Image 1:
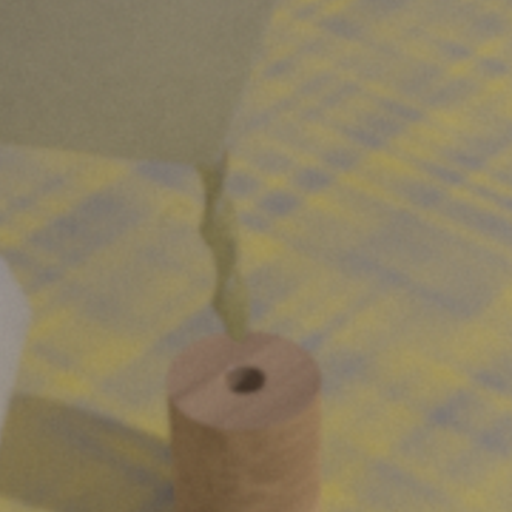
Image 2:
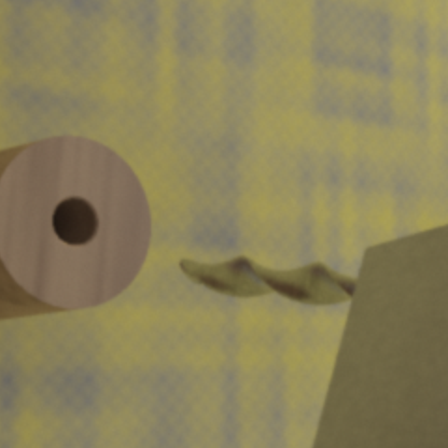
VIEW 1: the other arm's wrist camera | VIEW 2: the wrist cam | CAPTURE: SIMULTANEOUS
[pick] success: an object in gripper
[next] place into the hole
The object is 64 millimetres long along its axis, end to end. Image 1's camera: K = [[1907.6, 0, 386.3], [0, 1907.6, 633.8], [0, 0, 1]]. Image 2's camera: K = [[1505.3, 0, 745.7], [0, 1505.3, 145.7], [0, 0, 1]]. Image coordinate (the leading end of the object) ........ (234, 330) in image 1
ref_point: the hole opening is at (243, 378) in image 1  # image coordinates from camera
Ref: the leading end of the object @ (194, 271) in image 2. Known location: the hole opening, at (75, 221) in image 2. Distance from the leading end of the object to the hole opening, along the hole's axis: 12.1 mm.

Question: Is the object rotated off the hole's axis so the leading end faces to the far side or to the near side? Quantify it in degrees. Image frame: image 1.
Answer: 8° to the far side
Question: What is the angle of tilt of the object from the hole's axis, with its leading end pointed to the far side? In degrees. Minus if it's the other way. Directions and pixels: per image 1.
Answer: +8
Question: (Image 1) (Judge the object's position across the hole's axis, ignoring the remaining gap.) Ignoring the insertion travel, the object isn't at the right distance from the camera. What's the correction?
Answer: Move it farther from the camera.
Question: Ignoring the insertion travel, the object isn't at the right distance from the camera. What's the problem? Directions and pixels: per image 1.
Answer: It's too close to the camera.
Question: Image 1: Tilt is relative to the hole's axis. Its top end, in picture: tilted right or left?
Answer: left
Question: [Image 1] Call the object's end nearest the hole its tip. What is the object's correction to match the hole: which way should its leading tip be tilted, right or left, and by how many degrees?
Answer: Left, 5 degrees
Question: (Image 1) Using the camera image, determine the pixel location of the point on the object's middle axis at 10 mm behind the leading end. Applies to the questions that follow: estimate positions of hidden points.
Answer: (223, 256)
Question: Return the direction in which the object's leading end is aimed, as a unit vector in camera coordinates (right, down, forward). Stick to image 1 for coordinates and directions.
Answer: [0.04, 0.56, 0.83]
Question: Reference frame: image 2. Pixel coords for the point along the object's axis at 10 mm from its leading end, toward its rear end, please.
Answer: (269, 278)
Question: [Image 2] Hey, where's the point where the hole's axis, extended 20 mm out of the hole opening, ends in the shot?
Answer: (212, 194)
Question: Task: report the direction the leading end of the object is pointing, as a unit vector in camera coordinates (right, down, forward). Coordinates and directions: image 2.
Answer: [-0.85, -0.02, 0.52]
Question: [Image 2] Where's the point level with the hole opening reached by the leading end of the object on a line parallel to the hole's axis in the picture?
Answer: (113, 284)
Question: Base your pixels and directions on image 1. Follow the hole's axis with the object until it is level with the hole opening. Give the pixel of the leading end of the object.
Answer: (238, 422)
